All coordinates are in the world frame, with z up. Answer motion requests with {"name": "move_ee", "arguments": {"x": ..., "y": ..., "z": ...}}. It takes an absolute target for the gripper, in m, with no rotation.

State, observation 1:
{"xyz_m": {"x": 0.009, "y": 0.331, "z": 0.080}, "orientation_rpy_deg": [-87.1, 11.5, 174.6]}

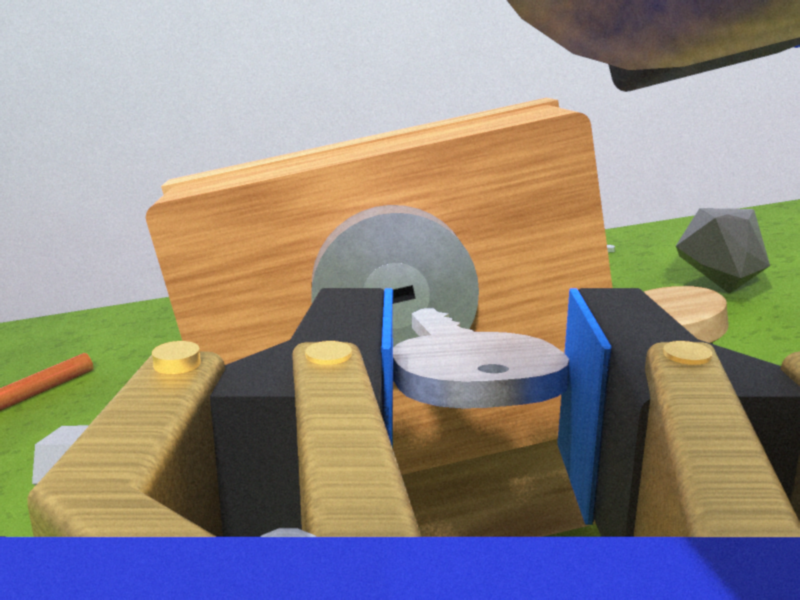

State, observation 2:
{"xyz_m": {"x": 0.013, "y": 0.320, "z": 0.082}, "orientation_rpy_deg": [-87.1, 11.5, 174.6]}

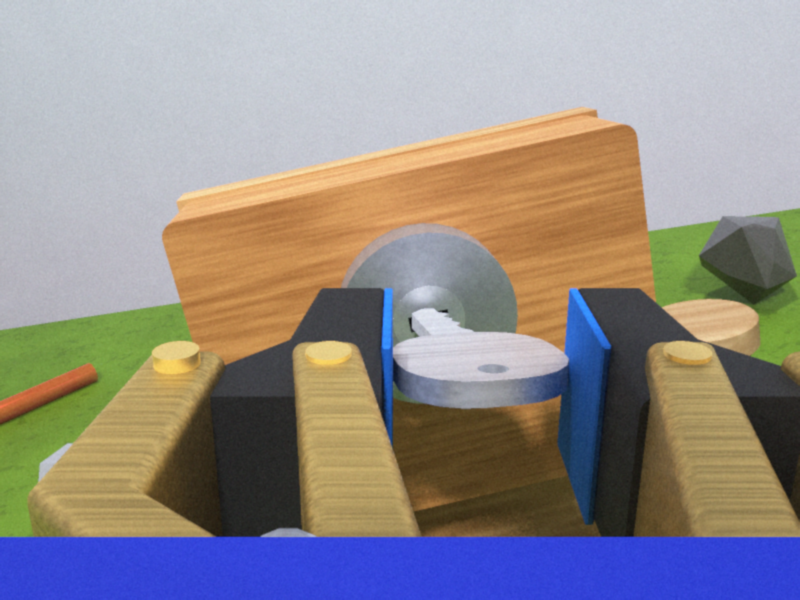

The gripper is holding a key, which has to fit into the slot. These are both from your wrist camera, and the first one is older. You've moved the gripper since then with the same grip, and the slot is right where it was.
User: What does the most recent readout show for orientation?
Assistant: [-87.1, 11.5, 174.6]
